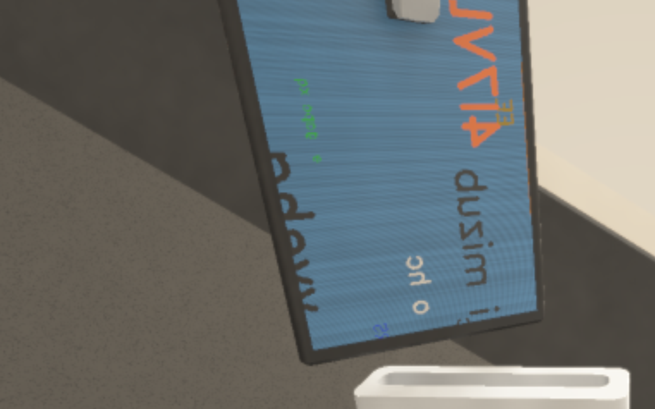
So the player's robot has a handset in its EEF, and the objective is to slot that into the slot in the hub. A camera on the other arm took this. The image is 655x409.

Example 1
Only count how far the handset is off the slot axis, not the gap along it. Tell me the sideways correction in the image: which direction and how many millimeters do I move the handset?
Right, 16.1 mm

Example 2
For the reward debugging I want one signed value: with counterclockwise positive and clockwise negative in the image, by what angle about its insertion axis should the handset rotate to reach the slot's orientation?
-32°

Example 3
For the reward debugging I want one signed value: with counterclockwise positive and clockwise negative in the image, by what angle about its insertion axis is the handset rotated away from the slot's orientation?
32°

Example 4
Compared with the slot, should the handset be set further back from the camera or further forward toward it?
Further forward

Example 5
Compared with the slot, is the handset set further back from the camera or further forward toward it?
Further back
